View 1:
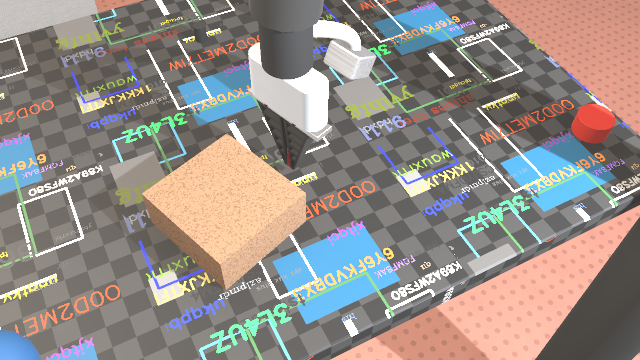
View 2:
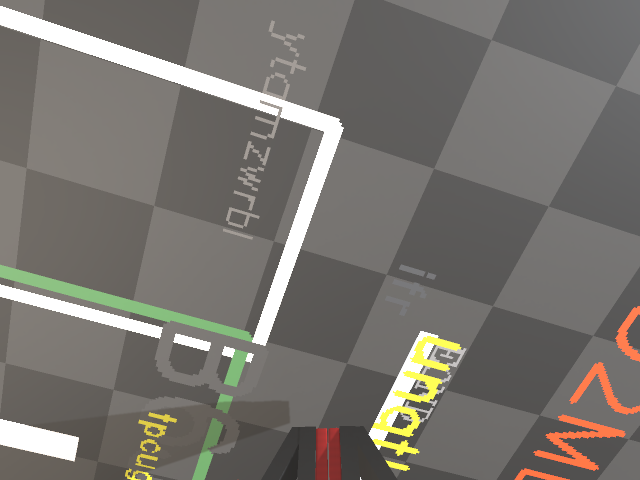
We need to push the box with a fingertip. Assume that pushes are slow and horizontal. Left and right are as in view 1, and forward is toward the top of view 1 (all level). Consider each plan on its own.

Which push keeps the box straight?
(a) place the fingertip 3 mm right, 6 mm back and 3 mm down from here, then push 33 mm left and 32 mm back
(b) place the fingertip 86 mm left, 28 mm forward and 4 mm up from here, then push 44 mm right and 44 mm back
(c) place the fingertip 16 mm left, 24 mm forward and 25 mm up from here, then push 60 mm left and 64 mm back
(a)

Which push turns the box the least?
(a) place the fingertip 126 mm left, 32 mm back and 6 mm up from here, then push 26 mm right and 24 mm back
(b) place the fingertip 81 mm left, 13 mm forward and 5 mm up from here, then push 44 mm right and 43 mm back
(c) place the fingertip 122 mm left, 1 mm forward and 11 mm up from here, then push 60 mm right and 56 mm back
(c)

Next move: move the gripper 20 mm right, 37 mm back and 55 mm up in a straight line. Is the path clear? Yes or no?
Yes
